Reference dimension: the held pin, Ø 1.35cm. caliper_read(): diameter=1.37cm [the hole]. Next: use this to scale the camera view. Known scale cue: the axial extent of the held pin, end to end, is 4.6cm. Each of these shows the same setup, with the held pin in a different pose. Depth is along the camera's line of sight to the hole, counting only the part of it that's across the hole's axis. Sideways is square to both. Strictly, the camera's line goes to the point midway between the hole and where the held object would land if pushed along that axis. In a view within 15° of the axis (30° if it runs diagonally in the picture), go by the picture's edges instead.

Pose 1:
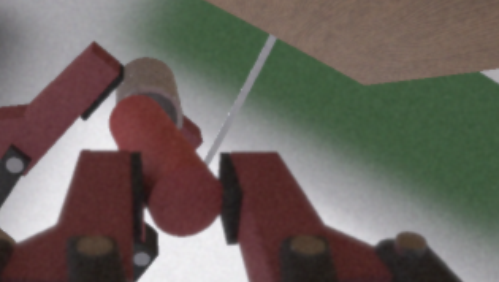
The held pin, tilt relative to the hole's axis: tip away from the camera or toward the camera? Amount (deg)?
4° away
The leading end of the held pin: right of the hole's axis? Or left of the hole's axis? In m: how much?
0.0030 m left

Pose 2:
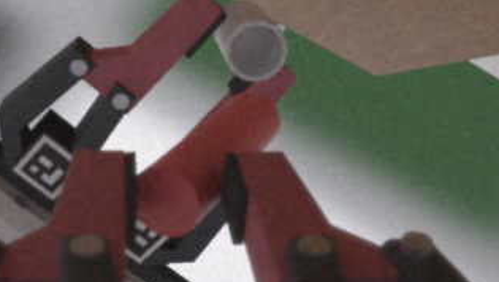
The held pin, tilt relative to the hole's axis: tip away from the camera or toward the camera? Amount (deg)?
17° away
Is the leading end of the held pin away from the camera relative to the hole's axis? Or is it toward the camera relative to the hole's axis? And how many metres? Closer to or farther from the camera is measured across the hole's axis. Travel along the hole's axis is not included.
0.0066 m away
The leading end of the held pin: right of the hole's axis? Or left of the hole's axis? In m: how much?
0.0088 m left

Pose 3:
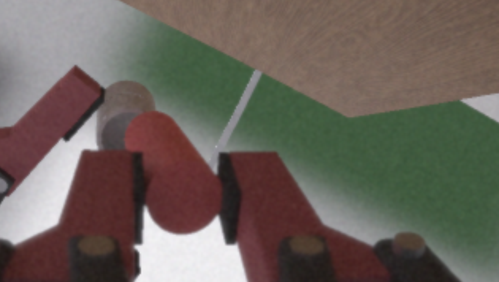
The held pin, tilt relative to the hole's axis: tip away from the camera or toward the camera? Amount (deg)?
7° away
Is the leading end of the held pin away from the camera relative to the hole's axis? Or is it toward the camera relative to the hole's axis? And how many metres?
0.0013 m toward
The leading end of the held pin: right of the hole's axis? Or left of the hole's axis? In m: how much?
0.0057 m right

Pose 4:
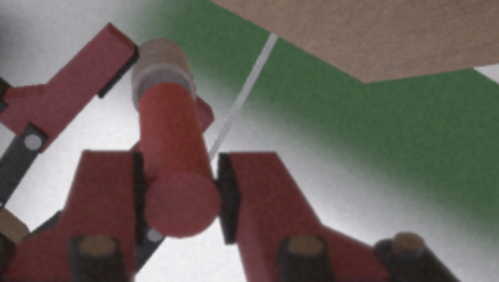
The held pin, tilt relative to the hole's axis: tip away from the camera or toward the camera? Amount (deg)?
0°
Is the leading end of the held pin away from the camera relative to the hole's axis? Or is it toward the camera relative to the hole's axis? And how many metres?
0.0000 m
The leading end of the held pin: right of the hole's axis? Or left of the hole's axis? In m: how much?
0.0000 m

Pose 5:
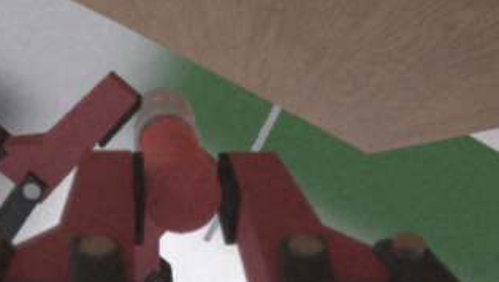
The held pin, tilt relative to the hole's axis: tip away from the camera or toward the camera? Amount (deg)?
7° away
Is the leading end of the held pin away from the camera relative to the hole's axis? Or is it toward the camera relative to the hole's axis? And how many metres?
0.0001 m toward
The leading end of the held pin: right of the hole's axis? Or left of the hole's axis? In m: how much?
0.0000 m

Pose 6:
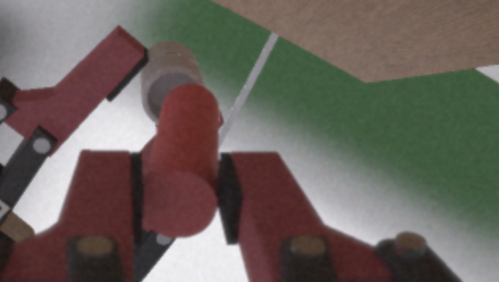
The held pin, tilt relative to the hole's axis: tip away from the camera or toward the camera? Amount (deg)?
2° away
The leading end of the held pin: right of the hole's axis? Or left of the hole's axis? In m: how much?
0.0031 m right

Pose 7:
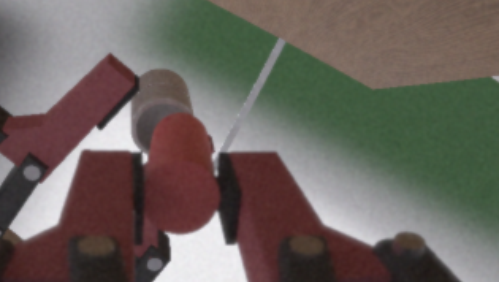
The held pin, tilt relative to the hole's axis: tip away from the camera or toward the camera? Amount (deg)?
12° away
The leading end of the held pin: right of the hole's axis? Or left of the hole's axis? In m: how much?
0.0037 m right

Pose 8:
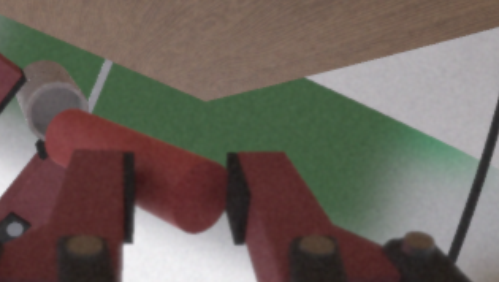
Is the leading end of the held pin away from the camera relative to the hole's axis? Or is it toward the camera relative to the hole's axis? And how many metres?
0.0000 m
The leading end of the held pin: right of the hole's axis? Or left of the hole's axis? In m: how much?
0.0001 m right
